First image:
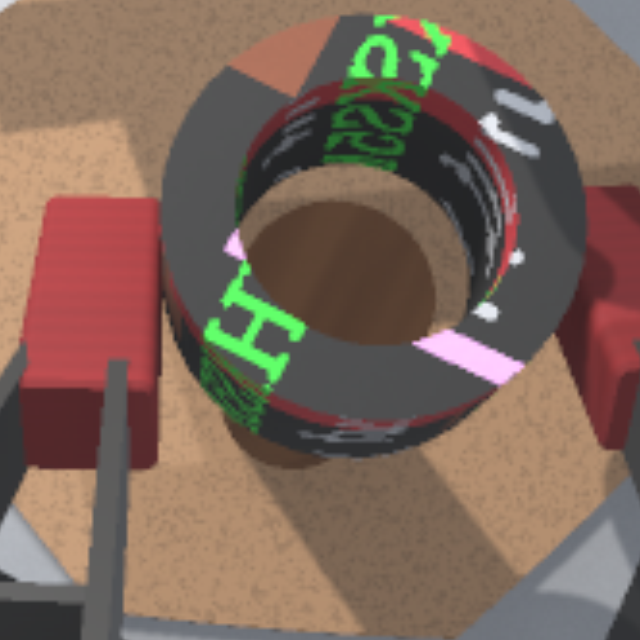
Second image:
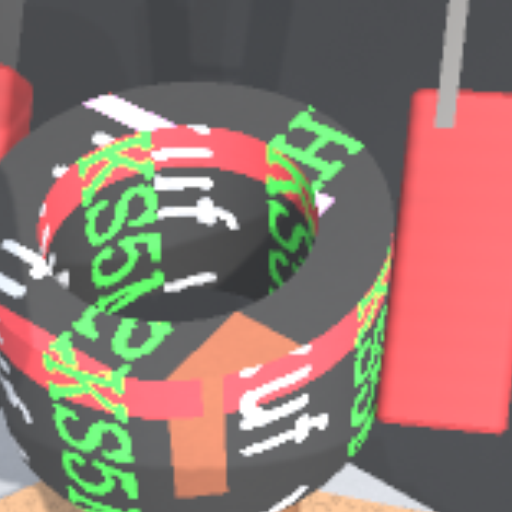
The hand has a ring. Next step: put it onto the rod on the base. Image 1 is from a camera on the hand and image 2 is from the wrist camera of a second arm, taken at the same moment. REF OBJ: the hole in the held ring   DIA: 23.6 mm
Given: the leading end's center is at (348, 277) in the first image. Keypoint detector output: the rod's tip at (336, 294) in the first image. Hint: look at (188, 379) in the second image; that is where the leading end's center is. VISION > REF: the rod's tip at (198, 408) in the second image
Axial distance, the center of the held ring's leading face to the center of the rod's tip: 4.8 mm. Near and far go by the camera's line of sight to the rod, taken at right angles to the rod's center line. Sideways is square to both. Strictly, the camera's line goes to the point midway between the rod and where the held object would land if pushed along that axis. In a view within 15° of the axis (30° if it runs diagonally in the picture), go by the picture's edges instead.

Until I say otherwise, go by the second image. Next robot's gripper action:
It's lined up and straight, so guide it straight on.
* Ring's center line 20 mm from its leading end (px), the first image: (377, 209)
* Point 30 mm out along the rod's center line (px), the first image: (377, 192)
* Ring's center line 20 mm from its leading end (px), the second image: (177, 224)
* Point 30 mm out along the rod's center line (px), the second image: (183, 175)
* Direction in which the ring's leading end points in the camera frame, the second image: [0.11, 0.60, 0.80]
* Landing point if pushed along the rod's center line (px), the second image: (190, 411)
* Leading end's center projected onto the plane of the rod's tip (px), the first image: (343, 290)
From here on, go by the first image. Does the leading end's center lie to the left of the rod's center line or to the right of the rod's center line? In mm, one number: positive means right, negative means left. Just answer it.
0.5
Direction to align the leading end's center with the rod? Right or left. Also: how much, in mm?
Left, 0.5 mm
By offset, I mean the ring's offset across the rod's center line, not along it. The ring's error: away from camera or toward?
Away from the camera.
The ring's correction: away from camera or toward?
Toward the camera.
